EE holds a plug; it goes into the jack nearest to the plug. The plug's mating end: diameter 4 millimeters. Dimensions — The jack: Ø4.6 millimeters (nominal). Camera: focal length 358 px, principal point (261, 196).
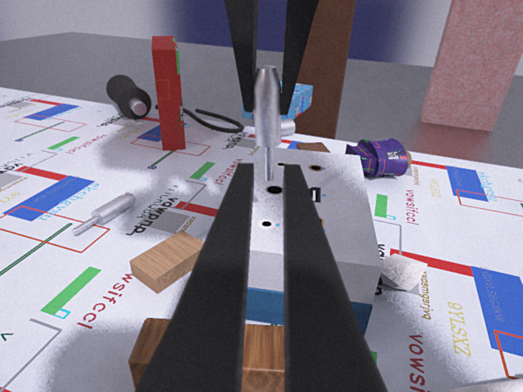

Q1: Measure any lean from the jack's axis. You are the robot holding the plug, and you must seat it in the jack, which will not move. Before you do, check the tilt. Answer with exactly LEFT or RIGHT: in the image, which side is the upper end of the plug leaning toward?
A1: LEFT

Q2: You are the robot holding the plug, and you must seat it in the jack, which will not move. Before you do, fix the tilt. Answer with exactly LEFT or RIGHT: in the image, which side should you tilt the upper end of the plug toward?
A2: RIGHT

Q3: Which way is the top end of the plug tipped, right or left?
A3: It's tipped left.

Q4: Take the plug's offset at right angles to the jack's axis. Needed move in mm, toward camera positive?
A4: 3.1 mm

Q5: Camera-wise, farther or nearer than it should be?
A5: Farther

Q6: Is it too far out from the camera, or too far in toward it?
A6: Too far out from the camera, 3.1 mm.
